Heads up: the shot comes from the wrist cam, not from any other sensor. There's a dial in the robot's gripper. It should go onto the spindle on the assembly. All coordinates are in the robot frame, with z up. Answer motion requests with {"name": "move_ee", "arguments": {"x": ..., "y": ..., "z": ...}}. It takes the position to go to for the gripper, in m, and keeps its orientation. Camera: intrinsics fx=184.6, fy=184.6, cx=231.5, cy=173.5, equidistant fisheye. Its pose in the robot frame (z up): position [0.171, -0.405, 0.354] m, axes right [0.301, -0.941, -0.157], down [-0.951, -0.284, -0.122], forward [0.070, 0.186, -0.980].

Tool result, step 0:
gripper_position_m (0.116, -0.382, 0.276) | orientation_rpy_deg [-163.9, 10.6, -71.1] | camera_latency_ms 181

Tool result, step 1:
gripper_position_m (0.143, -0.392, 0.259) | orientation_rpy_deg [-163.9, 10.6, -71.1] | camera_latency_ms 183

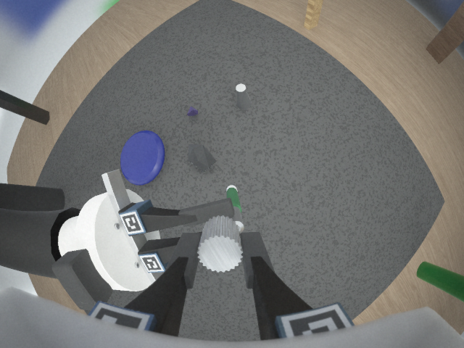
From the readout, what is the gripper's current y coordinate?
-0.392
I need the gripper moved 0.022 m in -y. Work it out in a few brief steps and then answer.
Now at (0.143, -0.392, 0.259)
Move by (0.000, -0.022, 0.000)
x: 0.143 + 0.000 = 0.143
y: -0.392 - 0.022 = -0.414
z: 0.259 + 0.000 = 0.259
Answer: {"name": "move_ee", "arguments": {"x": 0.143, "y": -0.414, "z": 0.259}}
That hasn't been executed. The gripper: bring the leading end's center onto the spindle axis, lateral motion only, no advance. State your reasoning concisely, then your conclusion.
Now at (0.143, -0.392, 0.259)
Move by (0.003, -0.008, -0.002)
x: 0.143 + 0.003 = 0.146
y: -0.392 - 0.008 = -0.400
z: 0.259 - 0.002 = 0.257
Answer: {"name": "move_ee", "arguments": {"x": 0.146, "y": -0.400, "z": 0.257}}
